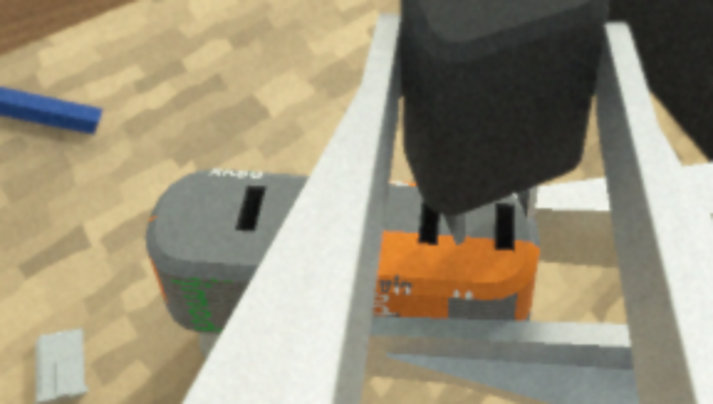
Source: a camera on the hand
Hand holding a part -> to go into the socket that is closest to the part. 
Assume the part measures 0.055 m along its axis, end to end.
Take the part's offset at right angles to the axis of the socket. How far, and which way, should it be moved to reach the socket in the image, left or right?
3.4 mm left
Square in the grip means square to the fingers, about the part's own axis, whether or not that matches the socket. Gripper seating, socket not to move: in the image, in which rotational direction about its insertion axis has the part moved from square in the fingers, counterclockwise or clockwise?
Counterclockwise
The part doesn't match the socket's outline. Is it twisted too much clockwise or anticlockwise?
anticlockwise
